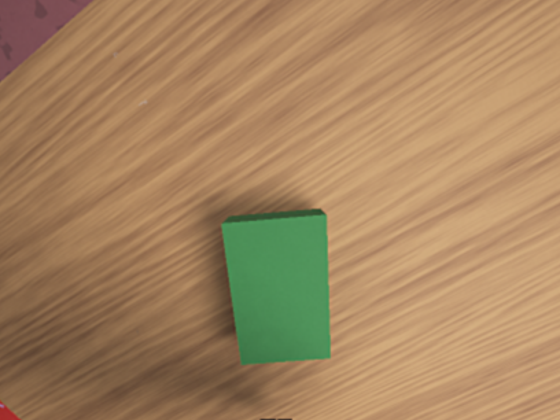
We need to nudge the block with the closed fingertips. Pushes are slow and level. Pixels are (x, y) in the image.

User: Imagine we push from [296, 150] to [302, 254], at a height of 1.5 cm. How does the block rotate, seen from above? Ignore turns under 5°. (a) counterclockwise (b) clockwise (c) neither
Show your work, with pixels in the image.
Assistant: In the image, it goes mostly down.
The center of mass is at [280, 287].
The push's line passes right of the center of mass.
Pushing down, right of the center of mass, turns it clockwise.
Answer: b
